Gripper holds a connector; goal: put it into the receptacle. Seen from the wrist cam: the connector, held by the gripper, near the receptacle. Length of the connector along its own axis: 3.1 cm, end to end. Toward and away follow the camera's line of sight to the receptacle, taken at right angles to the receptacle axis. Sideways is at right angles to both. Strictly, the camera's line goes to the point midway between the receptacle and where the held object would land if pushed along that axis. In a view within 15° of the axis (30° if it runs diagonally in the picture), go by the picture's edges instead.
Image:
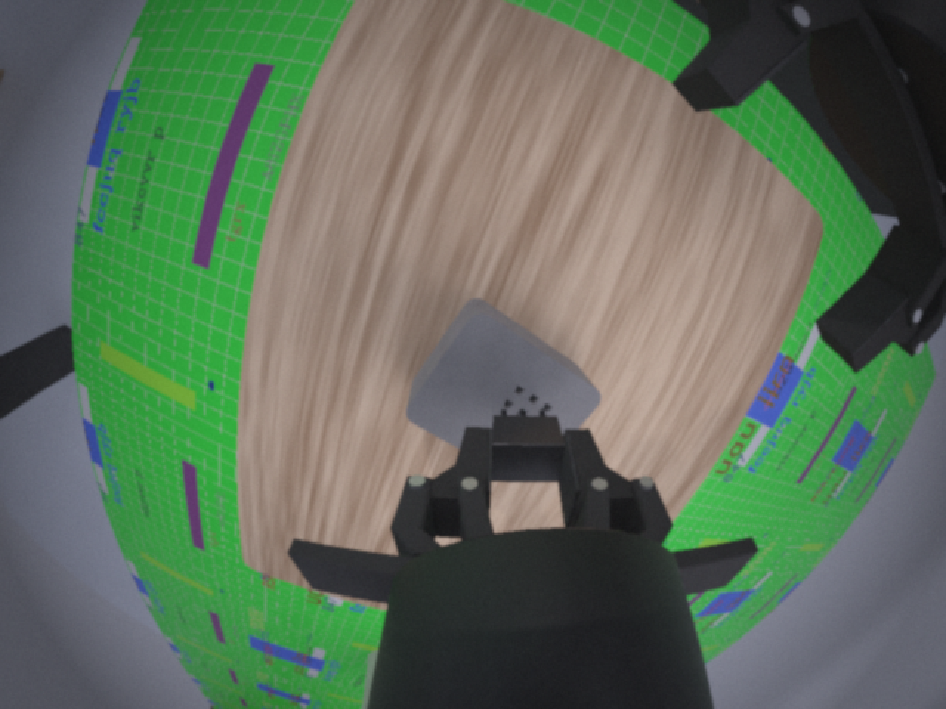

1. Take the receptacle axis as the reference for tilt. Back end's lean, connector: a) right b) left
b
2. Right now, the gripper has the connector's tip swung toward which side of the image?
Right
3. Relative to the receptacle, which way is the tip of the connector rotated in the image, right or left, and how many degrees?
Right, 5.6 degrees
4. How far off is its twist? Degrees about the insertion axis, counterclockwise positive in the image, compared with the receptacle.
+34.3
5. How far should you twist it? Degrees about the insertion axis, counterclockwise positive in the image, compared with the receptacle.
-34.3
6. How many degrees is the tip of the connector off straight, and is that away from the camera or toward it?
3.1°, away from the camera
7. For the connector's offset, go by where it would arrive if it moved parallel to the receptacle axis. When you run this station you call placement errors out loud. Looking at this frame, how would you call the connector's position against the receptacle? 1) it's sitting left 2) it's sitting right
1
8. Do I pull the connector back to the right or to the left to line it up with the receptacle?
right
